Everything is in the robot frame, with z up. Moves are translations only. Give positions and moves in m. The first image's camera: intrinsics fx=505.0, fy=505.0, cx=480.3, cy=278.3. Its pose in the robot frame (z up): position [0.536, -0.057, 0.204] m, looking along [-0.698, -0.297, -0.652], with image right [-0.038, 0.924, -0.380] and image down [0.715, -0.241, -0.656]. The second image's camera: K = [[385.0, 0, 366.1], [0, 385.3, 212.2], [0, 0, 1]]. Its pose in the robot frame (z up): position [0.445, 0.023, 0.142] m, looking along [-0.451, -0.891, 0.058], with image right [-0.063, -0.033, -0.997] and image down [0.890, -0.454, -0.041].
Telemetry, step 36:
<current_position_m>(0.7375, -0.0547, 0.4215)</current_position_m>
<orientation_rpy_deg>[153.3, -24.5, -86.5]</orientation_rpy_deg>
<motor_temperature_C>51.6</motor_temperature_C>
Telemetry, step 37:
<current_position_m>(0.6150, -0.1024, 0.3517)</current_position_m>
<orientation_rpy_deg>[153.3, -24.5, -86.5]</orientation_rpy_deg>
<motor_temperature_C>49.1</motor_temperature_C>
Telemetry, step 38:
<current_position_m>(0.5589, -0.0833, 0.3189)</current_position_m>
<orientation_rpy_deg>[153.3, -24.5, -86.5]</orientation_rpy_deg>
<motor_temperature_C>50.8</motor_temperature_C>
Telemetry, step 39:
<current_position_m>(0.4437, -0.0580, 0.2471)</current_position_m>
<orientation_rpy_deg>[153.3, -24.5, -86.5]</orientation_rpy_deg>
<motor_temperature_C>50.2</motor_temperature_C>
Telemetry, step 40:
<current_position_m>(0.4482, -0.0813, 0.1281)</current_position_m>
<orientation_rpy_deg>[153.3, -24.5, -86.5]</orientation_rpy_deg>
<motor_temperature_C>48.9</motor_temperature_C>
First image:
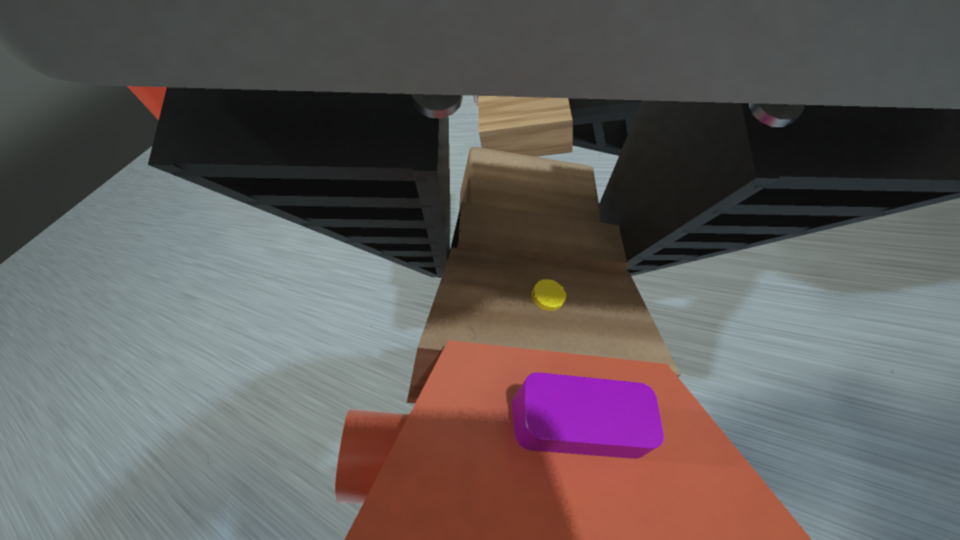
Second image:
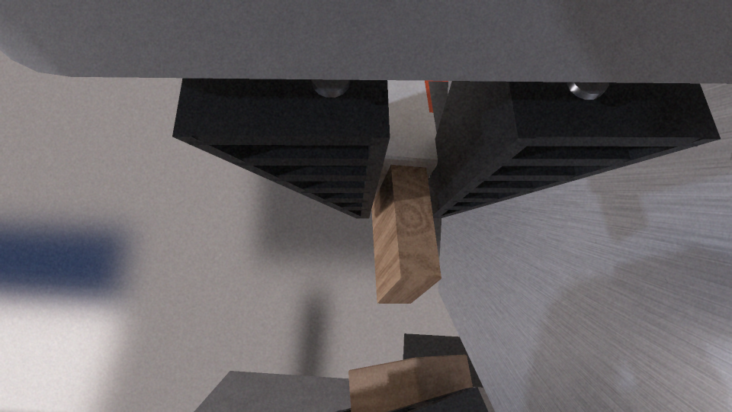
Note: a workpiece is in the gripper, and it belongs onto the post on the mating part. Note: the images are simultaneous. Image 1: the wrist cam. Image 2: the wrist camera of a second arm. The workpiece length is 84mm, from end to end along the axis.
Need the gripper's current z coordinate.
0.1281 m
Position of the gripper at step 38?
(0.5589, -0.0833, 0.3189)
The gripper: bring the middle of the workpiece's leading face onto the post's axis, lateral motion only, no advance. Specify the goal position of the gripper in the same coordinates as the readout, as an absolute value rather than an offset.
(0.4480, -0.0806, 0.1258)
